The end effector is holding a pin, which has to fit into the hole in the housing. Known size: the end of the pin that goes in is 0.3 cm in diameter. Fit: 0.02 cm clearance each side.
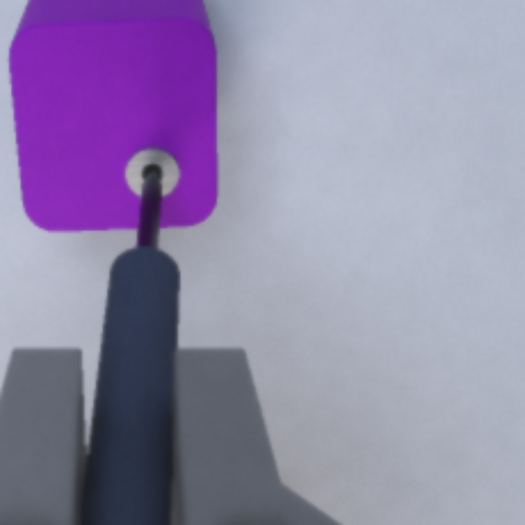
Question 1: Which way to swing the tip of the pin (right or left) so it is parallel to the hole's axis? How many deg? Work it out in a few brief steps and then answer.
Tip at (153, 171)
50 mm back along its center line: (135, 400)
If it were straight, that would be at (162, 355)
The difference has a component of 29.7 px left
At about 9.28 px/mm, that's 29.7 / 9.28 = 3.2 mm
Its back end leans asin(3.2 / 50) = 4° that way, so its tip points right
=> left, 4 degrees

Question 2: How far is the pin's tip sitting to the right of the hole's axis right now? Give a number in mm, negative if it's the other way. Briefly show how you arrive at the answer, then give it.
Tip at (153, 171), hole at (152, 173)
Gap along the axis ≈ 0.2 mm
Pushed straight in, it lands at (153, 171)
Its miss has a component of 0.9 px right
Scale that way ≈ 6.75 px/mm
Offset = 0.9 / 6.75 = 0.1 mm
=> 0.1

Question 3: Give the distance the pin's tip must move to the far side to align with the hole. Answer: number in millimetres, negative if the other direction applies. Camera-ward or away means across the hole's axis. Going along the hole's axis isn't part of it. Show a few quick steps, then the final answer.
Tip at (153, 171), hole at (152, 173)
Gap along the axis ≈ 0.2 mm
Pushed straight in, it lands at (153, 171)
Its miss has a component of 2.8 px to the near side
Scale that way ≈ 6.19 px/mm
Offset = 2.8 / 6.19 = 0.5 mm
=> 0.5

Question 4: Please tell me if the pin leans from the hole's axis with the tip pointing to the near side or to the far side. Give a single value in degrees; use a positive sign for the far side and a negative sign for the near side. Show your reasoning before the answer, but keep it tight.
If it were straight, the pin would be seen about 23° from end-on
It's seen about 30° from end-on
Its back end leans 30 - 23 = 7° to the far side, so its tip points to the near side
=> -7

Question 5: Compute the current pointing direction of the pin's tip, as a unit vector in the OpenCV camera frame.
[0.06, -0.66, 0.75]

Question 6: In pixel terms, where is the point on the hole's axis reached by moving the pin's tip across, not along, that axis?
(152, 174)
